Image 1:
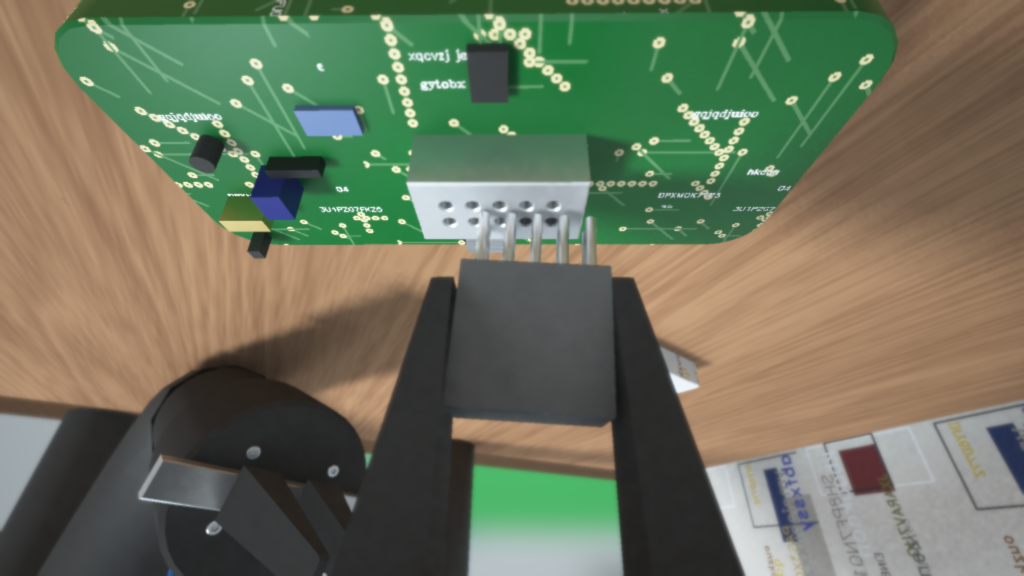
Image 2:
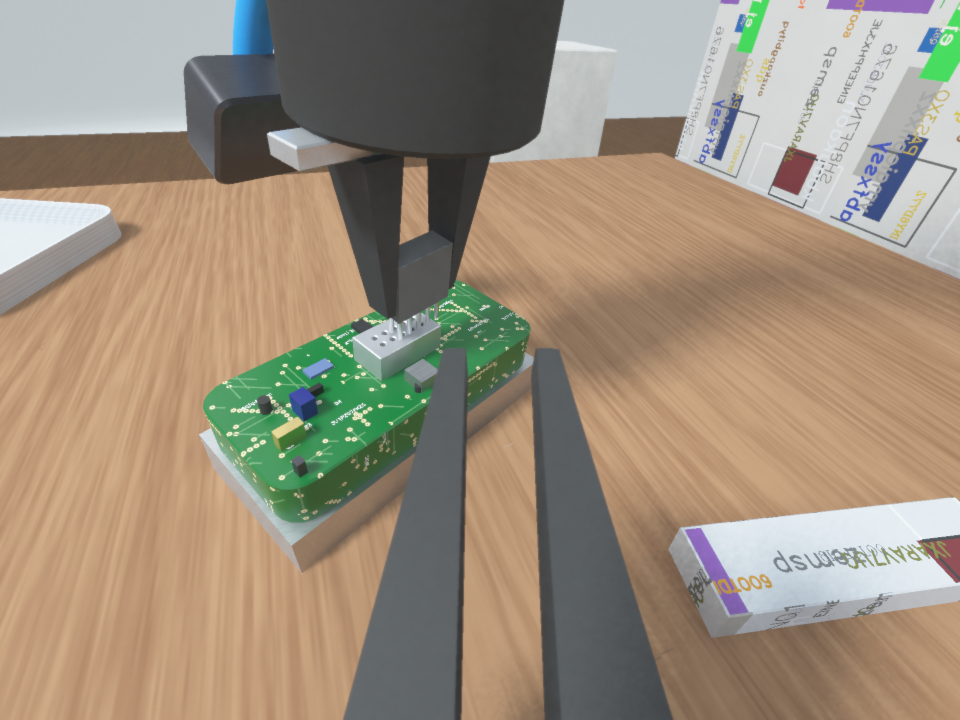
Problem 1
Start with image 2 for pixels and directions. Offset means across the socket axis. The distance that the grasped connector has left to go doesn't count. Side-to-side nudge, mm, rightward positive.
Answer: -6.6 mm
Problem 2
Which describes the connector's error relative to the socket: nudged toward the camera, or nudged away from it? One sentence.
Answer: It's nudged away from the camera.
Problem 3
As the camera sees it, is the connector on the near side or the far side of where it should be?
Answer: the far side
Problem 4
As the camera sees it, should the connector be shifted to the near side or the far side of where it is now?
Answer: the near side
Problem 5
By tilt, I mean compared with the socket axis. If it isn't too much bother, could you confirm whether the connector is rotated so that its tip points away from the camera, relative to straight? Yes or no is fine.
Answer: Yes
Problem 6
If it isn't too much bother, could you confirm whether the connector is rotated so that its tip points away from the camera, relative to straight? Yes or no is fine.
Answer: Yes
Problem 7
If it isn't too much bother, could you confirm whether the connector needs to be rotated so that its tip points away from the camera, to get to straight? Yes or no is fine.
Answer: No
